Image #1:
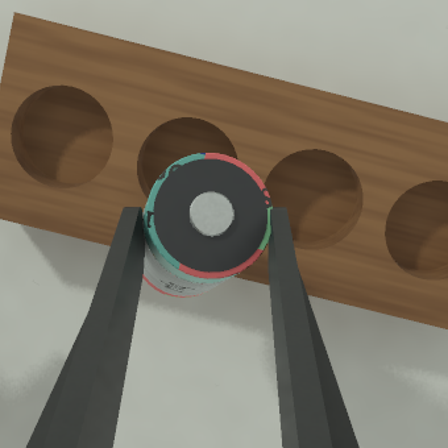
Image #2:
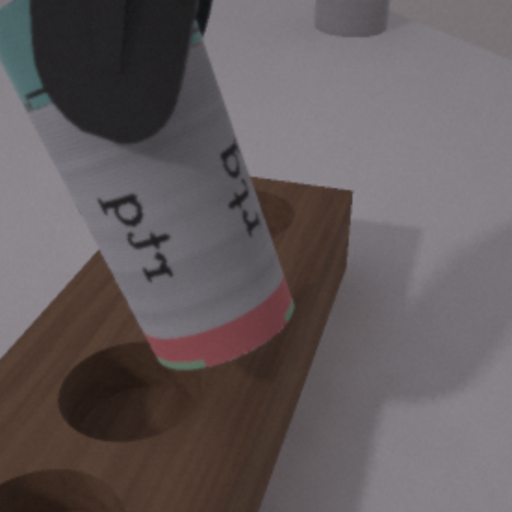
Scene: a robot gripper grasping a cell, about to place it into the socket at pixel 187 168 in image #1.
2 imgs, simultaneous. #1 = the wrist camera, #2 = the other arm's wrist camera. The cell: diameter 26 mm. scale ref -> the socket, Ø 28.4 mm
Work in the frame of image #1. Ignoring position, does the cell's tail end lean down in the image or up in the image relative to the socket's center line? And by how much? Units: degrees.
18.6° up

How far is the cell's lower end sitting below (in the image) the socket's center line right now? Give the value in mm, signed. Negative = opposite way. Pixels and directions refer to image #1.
19.7

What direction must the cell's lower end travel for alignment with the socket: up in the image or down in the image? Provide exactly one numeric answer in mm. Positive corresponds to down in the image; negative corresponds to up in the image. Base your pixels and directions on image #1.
-19.7

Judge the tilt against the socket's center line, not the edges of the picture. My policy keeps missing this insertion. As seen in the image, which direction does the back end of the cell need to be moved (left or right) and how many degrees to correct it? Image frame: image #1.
Left, 10.7 degrees

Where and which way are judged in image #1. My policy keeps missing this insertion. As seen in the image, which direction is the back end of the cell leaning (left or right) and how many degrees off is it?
Right, 10.7 degrees
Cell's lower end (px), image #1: (182,248)
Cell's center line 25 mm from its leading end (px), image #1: (194,234)
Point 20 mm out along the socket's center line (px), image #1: (182,175)
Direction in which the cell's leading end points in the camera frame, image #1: [-0.17, 0.15, 0.97]
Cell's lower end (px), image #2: (225,329)
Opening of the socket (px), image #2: (132,387)
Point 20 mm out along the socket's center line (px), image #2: (108,303)
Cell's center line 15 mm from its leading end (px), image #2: (190,249)
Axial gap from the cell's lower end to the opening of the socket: 15.3 mm
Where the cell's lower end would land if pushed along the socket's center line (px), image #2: (231,391)
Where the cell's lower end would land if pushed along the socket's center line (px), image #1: (186,238)
